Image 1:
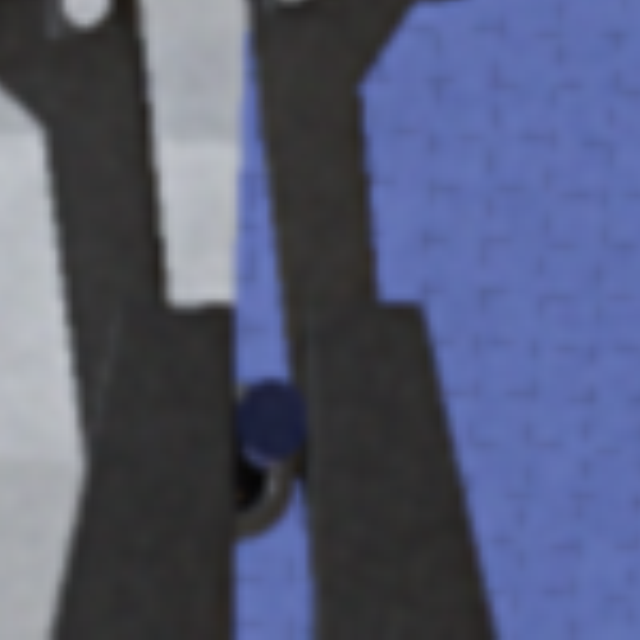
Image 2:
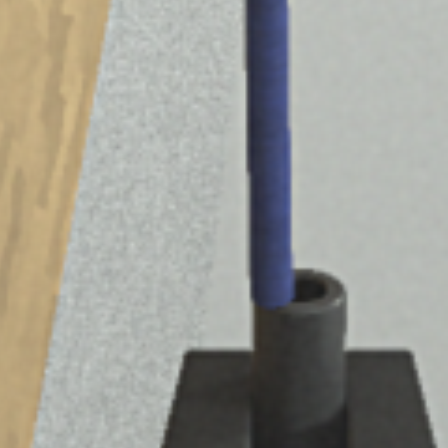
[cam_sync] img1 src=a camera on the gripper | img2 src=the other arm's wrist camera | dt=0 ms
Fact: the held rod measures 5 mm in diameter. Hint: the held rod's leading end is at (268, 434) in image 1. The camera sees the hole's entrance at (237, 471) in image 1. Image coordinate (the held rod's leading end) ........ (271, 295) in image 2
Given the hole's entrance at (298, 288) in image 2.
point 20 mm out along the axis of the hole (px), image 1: (234, 496)
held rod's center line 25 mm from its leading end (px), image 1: (270, 428)
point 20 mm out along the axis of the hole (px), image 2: (299, 117)
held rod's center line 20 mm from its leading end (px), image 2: (268, 127)
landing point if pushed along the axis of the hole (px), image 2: (271, 298)
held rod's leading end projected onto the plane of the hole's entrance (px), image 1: (268, 433)

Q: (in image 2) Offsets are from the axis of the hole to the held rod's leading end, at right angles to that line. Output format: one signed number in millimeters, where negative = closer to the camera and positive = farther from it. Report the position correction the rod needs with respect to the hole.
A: 2.5

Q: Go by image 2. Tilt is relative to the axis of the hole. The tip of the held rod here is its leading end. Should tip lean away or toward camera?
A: toward

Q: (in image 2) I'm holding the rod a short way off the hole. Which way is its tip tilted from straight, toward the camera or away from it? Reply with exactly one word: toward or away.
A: away

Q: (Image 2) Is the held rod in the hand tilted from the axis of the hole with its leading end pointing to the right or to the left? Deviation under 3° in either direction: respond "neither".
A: neither
